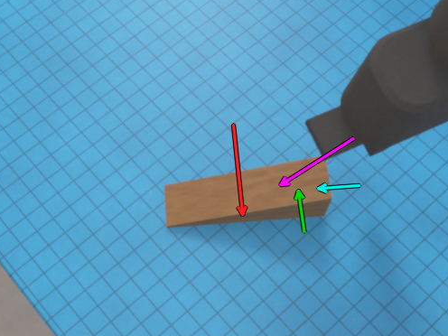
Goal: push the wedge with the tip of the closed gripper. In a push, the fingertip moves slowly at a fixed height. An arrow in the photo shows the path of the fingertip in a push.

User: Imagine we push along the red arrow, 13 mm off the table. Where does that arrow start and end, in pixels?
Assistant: From (233, 125) to (242, 214)

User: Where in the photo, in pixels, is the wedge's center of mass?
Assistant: (266, 193)

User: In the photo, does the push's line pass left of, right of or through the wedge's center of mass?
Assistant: Left of it

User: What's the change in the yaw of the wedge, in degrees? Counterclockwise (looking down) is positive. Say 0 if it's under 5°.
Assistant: 40
